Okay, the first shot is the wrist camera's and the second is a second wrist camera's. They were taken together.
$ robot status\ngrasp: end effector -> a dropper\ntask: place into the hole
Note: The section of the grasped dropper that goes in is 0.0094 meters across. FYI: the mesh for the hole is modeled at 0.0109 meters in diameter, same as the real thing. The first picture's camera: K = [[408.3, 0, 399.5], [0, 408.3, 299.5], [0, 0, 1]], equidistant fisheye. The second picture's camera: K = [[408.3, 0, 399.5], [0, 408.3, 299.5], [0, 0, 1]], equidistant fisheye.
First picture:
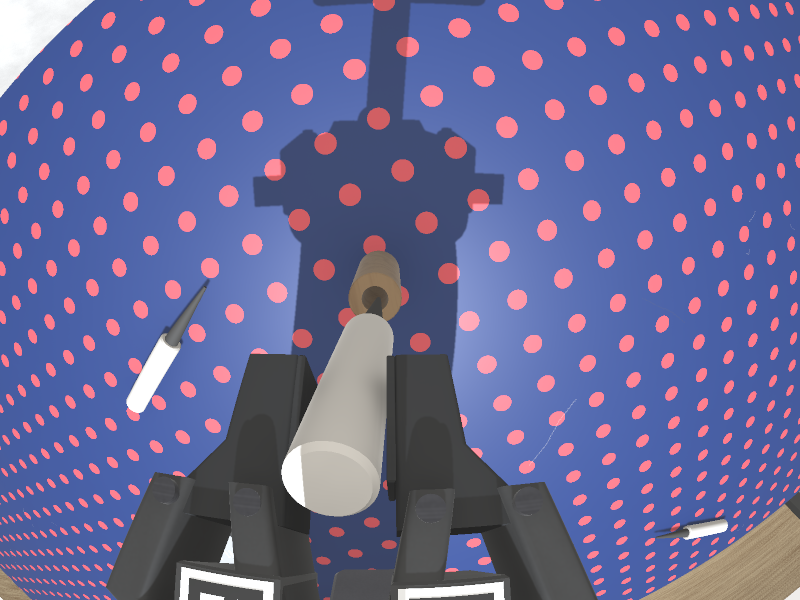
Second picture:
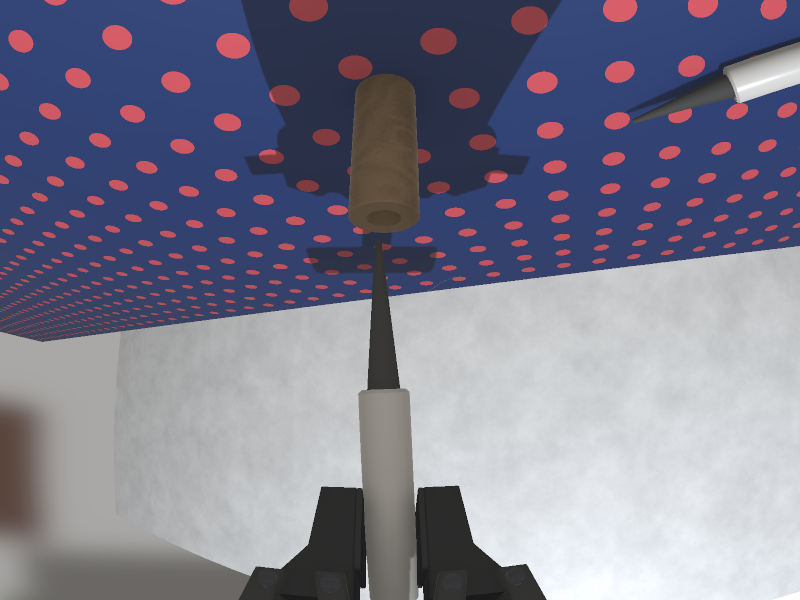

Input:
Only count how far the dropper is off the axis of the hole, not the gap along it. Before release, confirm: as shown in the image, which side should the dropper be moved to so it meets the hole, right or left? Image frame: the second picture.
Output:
Right
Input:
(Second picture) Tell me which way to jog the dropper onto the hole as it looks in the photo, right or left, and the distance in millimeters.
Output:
Right, 1.7 millimeters
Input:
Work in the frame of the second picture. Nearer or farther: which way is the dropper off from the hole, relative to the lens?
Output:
Farther
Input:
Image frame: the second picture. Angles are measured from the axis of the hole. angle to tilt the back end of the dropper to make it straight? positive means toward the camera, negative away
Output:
+2°
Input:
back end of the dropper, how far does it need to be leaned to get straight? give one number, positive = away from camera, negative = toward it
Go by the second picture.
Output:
-2°
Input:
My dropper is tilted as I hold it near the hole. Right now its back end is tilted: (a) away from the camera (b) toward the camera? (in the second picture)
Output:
a
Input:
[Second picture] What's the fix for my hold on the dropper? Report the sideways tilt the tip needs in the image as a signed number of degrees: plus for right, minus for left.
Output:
2°
